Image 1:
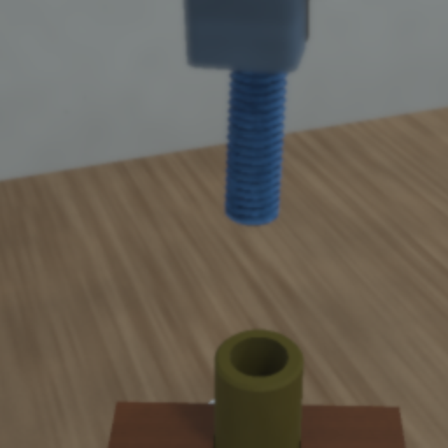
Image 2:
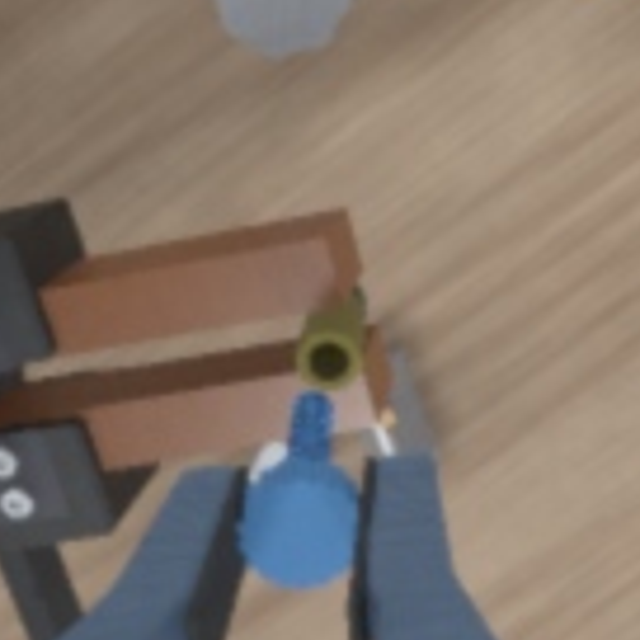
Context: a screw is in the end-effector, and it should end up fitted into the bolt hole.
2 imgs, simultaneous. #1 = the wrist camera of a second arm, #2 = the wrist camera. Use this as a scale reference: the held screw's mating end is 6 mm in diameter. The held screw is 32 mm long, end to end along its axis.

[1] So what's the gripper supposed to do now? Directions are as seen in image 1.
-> Move the screw 1.1 mm right and 0.7 mm farther from the camera. Then guide it straight in.
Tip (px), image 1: [251, 212]
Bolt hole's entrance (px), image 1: [259, 356]
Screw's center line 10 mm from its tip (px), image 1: [256, 125]
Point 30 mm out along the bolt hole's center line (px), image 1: [263, 113]
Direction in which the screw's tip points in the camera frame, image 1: [-0.05, 0.96, 0.28]
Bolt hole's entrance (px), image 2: [328, 361]
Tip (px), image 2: [313, 408]
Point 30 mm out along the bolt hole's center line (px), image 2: [314, 450]
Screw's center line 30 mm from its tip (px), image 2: [302, 525]
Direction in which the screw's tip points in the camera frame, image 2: [-0.11, -0.31, 0.95]
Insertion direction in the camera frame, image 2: [-0.07, -0.29, 0.96]
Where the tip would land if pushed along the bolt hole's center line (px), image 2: [322, 356]
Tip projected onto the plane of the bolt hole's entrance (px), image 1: [249, 360]
